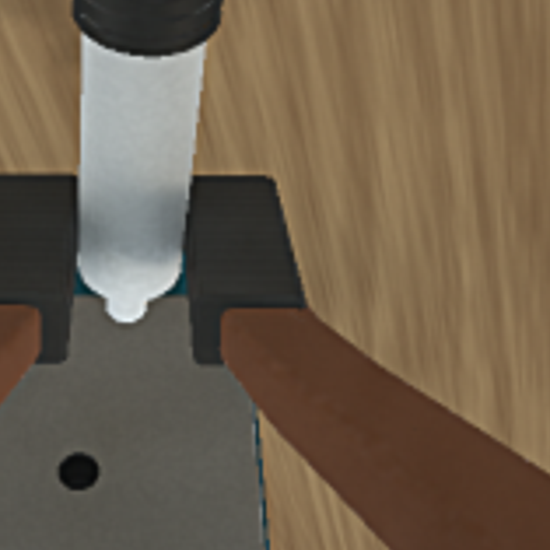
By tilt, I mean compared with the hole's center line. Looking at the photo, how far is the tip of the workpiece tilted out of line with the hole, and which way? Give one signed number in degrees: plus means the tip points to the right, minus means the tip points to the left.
-2°
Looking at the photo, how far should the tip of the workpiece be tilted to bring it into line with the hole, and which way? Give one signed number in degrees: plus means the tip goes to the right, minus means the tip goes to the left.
2°
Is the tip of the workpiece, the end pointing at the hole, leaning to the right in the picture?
No
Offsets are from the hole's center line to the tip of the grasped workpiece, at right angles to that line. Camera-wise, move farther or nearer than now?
Nearer
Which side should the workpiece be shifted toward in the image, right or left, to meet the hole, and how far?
Left, 5.8 mm
